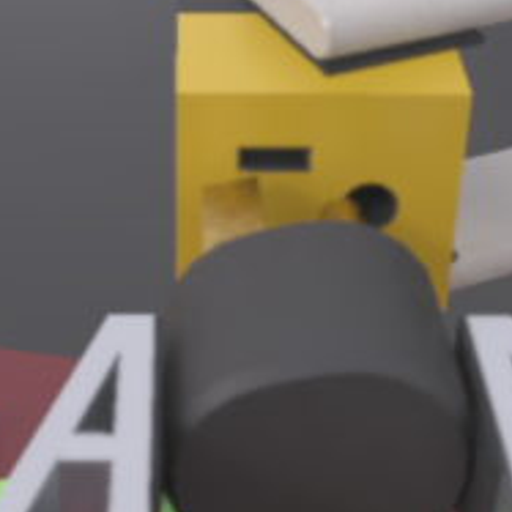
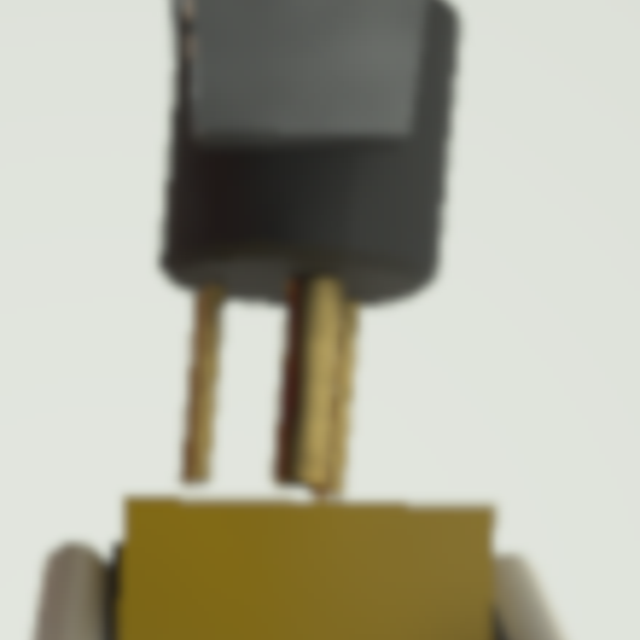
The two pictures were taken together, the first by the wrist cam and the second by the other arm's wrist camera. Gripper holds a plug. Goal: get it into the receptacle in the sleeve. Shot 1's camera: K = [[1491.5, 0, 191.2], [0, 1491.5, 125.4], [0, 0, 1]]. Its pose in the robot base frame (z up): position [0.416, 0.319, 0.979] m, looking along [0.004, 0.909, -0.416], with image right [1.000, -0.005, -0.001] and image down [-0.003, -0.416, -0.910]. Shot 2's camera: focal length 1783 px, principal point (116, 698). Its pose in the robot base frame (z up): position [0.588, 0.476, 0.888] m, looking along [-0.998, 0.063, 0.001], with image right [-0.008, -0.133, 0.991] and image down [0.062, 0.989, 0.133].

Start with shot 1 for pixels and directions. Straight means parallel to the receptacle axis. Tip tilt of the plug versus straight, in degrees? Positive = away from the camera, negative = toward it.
+3°
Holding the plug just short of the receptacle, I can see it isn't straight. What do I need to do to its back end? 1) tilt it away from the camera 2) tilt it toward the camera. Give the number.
1
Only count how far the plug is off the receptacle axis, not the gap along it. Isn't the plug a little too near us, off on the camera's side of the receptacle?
No
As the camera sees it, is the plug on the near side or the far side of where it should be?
the far side
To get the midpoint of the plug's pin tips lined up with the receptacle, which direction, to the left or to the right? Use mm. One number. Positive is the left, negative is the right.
-3.6
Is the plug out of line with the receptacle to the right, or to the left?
left
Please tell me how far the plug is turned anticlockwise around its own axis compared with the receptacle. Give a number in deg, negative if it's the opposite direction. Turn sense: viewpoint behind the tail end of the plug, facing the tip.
+13
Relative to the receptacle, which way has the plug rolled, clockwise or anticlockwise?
anticlockwise
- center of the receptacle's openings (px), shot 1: (317, 207)
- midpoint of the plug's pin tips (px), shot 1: (287, 224)
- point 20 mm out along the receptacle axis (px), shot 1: (332, 317)
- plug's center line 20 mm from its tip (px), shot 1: (301, 328)
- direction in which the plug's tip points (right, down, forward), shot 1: [-0.01, -0.46, 0.89]
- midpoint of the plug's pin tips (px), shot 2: (277, 490)
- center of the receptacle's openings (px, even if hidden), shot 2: (293, 508)
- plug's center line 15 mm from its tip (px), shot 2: (291, 321)
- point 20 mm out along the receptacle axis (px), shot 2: (300, 276)
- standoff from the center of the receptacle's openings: 1.7 mm
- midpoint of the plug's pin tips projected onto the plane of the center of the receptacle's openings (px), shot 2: (276, 509)
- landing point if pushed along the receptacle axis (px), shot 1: (286, 215)
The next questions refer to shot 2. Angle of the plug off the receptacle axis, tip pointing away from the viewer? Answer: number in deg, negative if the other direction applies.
0
